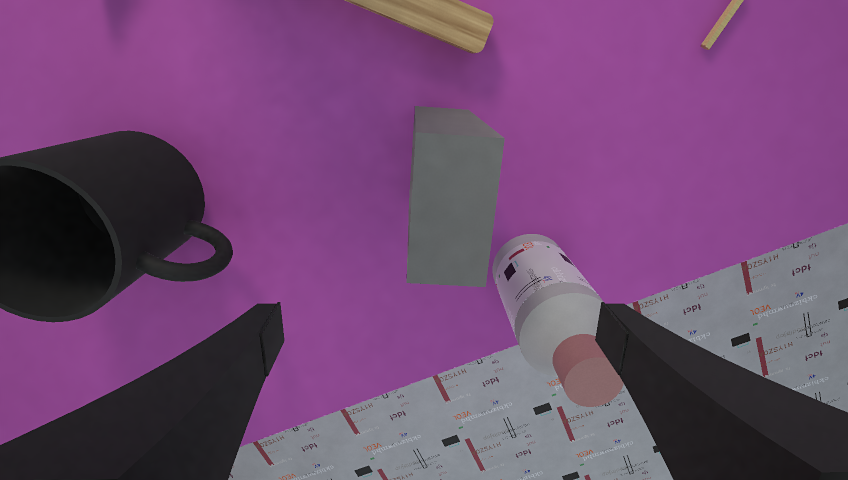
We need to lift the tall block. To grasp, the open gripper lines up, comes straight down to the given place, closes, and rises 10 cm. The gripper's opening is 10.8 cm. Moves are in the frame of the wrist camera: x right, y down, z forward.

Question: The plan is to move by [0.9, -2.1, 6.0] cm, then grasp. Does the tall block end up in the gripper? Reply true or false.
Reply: true

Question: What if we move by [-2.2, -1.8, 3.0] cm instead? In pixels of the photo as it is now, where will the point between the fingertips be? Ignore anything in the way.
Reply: [384, 265]

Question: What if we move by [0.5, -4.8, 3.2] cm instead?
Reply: [450, 189]
